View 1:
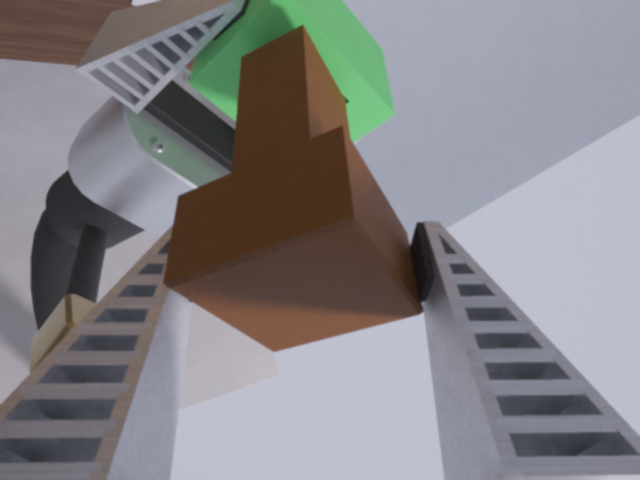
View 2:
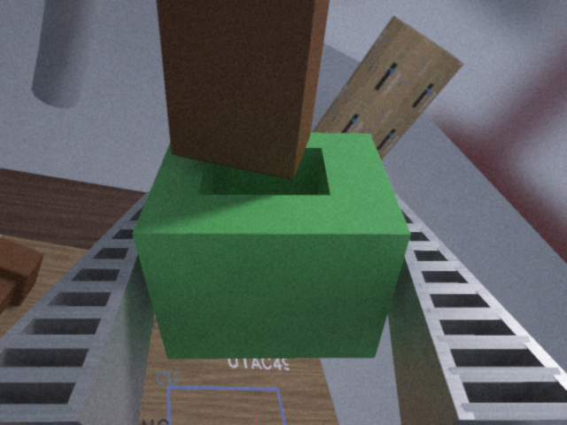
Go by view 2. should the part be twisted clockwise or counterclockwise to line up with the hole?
counterclockwise

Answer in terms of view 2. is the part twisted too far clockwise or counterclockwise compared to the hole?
clockwise

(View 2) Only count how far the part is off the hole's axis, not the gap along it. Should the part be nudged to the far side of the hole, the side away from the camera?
No

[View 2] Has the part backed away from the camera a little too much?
Yes

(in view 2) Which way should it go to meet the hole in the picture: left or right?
Right

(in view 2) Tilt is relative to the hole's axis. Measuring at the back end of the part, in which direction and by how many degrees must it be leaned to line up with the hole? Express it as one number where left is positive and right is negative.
+4°

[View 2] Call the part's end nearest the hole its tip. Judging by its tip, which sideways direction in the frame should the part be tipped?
Right

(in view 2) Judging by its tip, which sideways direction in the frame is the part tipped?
Left

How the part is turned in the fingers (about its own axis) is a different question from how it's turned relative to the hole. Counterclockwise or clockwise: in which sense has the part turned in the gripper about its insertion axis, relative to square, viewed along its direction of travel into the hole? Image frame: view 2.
Counterclockwise
